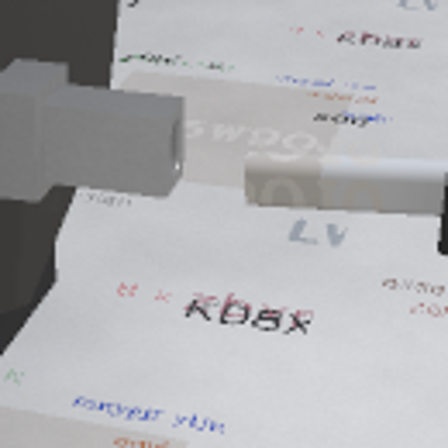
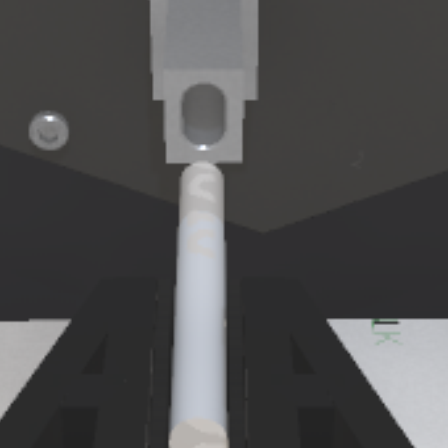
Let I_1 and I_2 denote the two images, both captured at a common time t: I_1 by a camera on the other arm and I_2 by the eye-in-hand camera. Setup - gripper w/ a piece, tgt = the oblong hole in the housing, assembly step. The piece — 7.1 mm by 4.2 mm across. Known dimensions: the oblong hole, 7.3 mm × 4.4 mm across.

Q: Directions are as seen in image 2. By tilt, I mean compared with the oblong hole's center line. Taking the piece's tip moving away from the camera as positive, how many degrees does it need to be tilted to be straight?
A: -4.6°

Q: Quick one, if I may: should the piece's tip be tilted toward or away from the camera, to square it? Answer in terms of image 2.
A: Toward

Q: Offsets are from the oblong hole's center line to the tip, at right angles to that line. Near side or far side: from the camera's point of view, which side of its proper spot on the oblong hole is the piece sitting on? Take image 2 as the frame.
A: Far side

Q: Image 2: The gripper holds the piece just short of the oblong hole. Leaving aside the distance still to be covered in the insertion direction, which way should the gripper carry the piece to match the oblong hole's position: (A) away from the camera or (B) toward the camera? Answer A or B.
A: B
